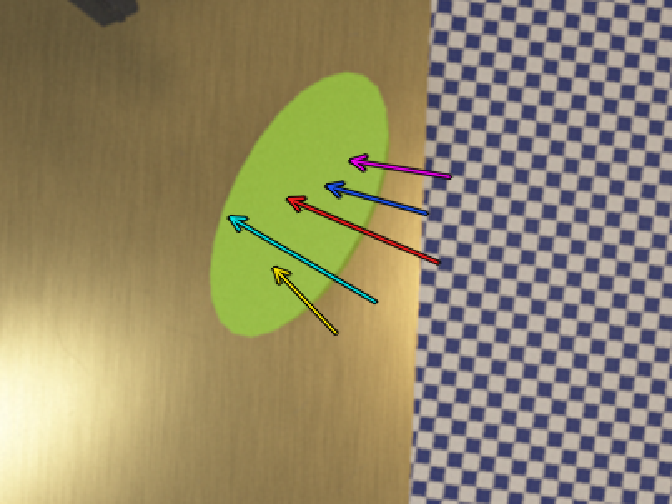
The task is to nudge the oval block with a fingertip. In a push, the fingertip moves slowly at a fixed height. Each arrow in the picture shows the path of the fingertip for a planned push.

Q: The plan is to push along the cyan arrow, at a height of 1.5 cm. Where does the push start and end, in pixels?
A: From (375, 301) to (230, 217)

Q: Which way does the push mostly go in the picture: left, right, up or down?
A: left

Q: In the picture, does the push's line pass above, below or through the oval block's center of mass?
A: Below it

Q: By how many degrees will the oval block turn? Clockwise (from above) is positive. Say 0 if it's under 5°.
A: 50
